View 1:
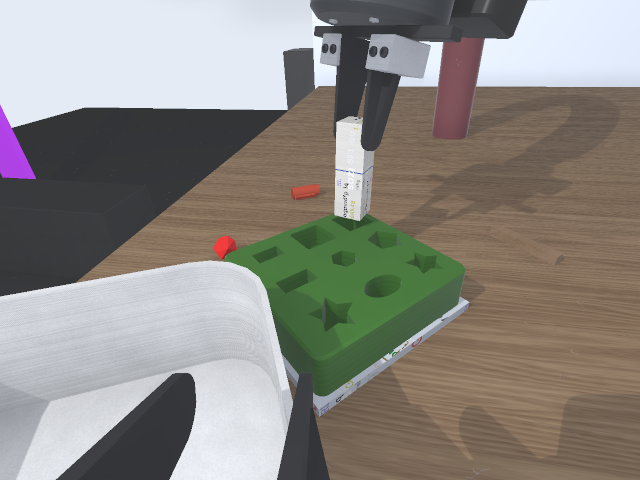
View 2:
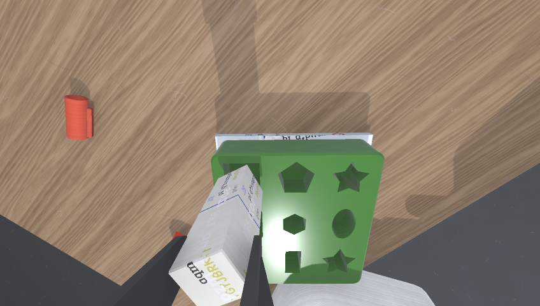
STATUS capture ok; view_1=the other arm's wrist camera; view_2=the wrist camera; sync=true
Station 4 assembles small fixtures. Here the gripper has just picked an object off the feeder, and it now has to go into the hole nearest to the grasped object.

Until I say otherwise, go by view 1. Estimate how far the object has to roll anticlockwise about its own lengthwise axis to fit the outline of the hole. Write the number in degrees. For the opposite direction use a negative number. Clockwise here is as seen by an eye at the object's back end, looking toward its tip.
-26.5
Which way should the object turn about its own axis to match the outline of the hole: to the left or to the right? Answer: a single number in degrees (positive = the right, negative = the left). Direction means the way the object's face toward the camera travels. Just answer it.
-26.5
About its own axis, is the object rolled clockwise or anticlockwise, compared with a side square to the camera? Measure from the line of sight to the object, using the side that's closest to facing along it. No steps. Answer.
Clockwise
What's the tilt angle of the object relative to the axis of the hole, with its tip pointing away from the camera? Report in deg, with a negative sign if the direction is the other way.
-1.5
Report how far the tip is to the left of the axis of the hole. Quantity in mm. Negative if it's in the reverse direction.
0.0
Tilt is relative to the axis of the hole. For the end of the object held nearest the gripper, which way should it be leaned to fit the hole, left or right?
left
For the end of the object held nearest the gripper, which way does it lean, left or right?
right
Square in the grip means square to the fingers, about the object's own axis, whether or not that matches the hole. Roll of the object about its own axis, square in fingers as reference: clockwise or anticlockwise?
Anticlockwise
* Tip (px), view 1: [352, 213]
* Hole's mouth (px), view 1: [352, 220]
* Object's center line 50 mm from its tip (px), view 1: [355, 144]
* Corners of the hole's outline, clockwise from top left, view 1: [331, 219], [353, 210], [373, 221], [350, 231]
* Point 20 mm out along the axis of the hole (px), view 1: [352, 195]
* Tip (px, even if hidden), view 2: [240, 184]
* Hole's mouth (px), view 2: [242, 179]
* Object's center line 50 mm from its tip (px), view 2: [222, 247]
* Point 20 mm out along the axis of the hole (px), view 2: [237, 197]
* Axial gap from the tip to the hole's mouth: 6.2 mm
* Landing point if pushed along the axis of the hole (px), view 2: [242, 179]
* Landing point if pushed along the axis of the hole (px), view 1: [352, 220]
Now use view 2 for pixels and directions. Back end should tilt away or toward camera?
away
